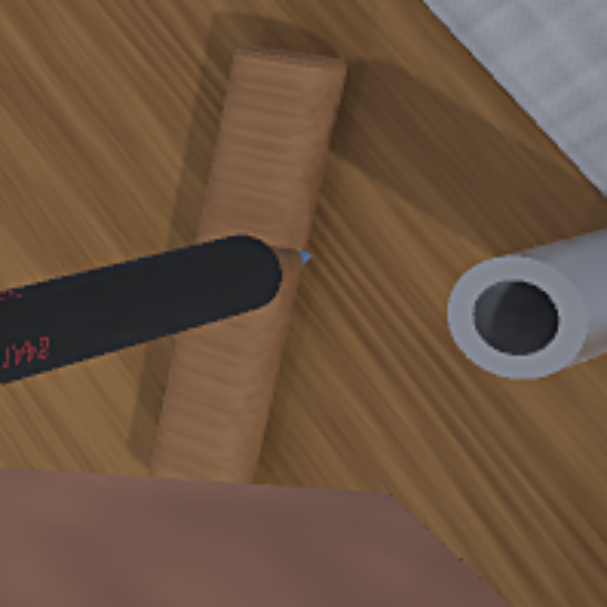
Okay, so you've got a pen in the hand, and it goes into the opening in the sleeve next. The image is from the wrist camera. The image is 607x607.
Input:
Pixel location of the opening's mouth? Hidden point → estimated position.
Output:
(515, 317)

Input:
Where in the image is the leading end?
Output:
(307, 255)

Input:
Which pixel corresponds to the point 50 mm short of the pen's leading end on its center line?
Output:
(43, 326)

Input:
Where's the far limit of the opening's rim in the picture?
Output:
(475, 327)

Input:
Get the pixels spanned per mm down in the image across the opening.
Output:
8.0

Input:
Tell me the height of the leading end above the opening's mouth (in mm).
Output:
33.9 mm

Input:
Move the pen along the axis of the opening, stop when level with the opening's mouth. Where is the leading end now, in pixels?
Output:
(443, 224)

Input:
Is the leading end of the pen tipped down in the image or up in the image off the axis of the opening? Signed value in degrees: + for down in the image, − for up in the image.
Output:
-1

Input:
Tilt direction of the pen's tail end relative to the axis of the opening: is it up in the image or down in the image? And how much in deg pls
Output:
Down, 1 degree

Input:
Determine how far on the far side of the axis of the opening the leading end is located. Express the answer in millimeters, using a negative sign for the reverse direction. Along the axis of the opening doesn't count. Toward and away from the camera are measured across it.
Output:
3.8

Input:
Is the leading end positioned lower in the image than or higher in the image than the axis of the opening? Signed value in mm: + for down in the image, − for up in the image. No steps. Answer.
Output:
-14.0

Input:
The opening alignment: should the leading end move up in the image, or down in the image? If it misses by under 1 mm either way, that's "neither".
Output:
Down
